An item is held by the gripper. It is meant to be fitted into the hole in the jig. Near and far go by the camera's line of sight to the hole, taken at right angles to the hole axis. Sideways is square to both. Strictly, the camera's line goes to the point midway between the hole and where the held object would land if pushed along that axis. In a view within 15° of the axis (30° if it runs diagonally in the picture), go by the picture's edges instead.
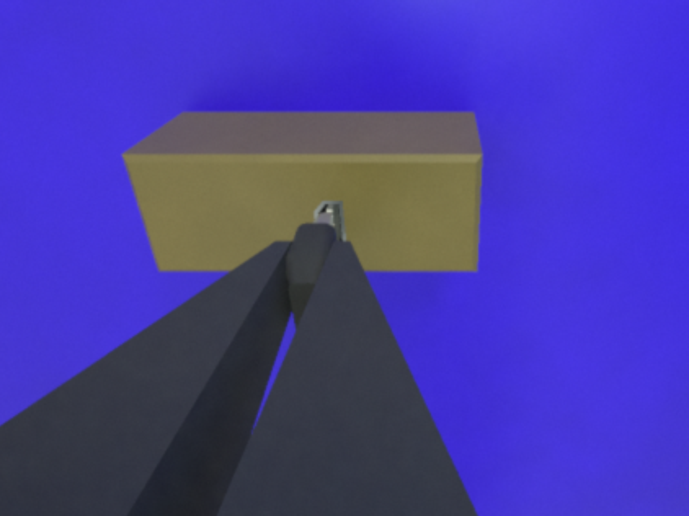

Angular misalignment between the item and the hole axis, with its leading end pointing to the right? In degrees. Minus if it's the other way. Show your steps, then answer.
Leading end at (325, 238)
20 mm back along its center line: (312, 286)
If it were straight, that would be at (308, 285)
The difference has a component of 4.7 px to the right
At about 5.0 px/mm, that's 4.7 / 5.0 = 0.9 mm
Its back end leans asin(0.9 / 20) = 3° that way, so its leading end points to the left
Final answer: -3
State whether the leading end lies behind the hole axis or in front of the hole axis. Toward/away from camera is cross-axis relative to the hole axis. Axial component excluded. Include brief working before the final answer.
Leading end at (325, 238), hole at (330, 231)
Gap along the axis ≈ 7.0 mm
Pushed straight in, it lands at (330, 225)
Its miss has a component of 5.7 px toward the viewer
Scale that way ≈ 3.53 px/mm
Offset = 5.7 / 3.53 = 1.6 mm
Final answer: In front
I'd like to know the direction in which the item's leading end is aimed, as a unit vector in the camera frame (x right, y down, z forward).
[-0.04, -0.53, 0.85]
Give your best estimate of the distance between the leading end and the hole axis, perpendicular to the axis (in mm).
1.7 mm
